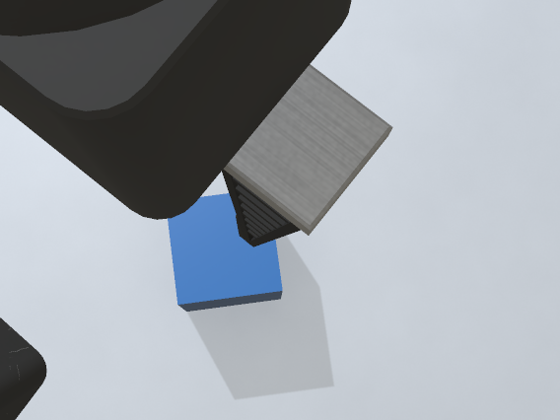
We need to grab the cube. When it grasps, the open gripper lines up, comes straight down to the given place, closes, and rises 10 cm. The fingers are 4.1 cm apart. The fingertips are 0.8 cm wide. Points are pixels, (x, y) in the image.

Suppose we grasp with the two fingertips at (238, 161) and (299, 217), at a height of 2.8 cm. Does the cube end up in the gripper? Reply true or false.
false
